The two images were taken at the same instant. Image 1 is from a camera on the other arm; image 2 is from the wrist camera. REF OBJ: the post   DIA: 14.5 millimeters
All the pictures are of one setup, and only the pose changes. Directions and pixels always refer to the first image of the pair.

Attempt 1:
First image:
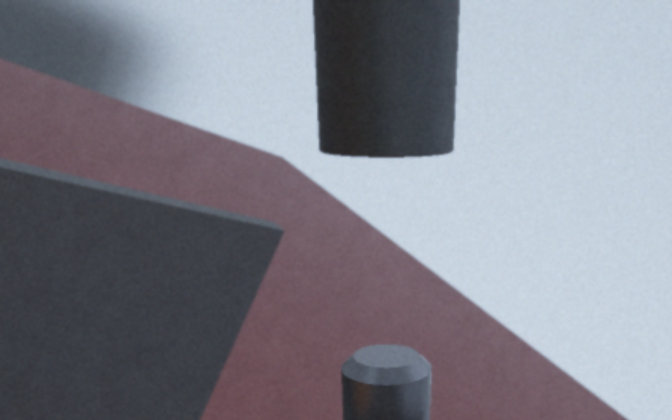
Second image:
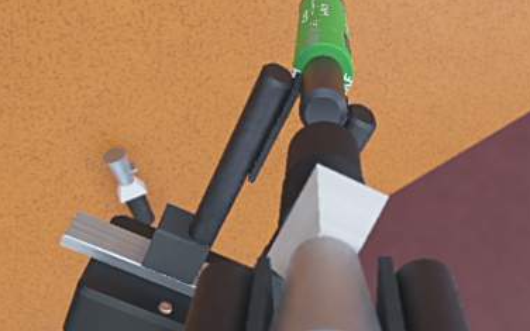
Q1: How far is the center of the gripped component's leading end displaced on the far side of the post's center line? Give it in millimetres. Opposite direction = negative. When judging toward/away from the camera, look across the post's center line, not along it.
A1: 0.0
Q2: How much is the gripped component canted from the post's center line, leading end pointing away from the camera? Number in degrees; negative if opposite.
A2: 0.0
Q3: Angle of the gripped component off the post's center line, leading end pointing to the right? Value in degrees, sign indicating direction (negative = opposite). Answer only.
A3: 0.0
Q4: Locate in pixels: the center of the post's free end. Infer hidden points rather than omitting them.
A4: (386, 355)

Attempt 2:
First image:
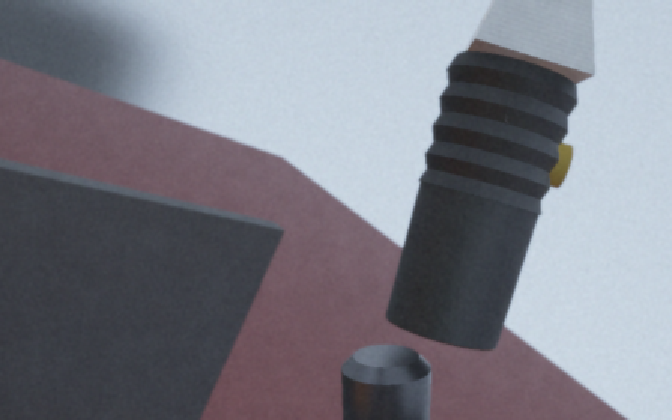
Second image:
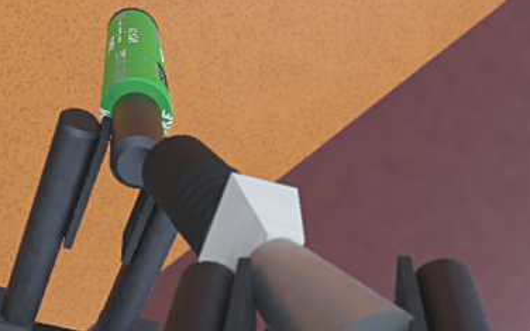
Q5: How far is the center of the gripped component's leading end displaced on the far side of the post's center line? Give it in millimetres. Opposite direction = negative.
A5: 3.8
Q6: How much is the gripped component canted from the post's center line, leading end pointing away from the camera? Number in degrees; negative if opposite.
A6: -8.3
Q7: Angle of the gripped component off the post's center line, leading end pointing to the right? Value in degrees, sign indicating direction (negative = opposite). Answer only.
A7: -14.3
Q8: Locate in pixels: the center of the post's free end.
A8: (386, 355)

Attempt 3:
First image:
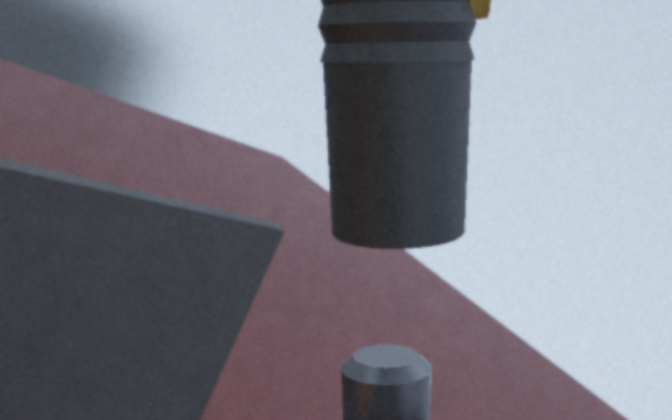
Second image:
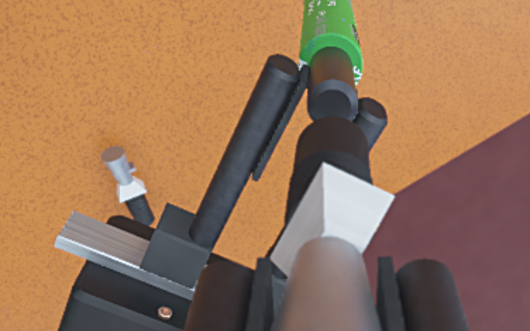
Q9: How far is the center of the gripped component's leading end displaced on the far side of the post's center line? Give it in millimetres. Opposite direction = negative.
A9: -4.0
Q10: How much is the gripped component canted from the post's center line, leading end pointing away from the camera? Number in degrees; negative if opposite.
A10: 1.9
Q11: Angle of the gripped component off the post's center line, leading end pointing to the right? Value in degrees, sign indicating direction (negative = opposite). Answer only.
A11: 0.9
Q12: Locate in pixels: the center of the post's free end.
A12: (386, 355)
